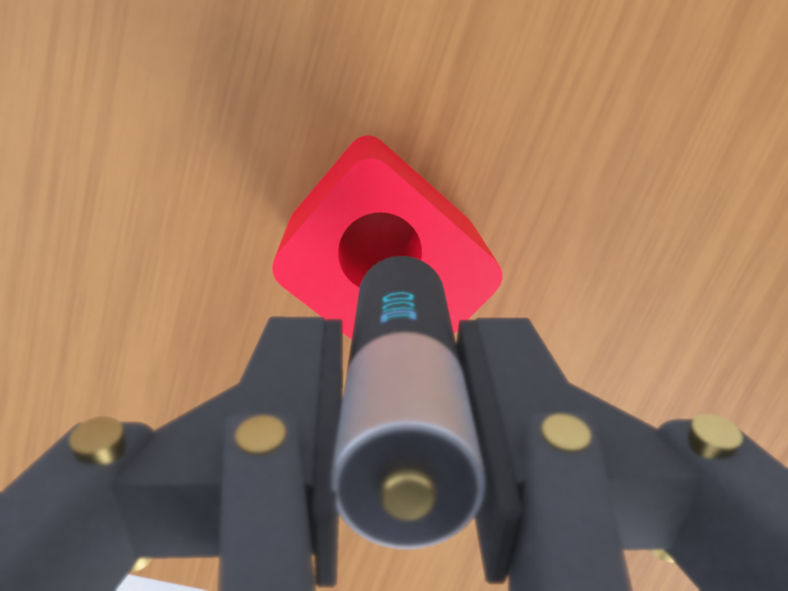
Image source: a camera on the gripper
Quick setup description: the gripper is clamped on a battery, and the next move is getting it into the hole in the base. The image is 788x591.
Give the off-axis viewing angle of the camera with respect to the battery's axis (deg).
21 deg
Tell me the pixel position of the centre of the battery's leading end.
(401, 296)
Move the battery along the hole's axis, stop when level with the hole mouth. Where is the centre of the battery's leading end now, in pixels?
(397, 269)
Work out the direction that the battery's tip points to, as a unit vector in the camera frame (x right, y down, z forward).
[0.00, -0.36, 0.93]
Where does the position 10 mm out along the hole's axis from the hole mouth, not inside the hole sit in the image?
(382, 271)
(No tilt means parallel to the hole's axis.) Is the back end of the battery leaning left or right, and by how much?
Left, 3°
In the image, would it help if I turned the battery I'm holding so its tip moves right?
No
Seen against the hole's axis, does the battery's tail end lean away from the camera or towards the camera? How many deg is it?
towards, 1 deg
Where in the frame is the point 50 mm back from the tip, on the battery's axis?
(408, 490)
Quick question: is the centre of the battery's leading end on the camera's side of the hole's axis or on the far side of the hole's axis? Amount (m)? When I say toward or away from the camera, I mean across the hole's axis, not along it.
far side, 0.004 m
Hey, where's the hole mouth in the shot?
(380, 253)
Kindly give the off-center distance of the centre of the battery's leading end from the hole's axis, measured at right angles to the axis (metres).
0.004 m
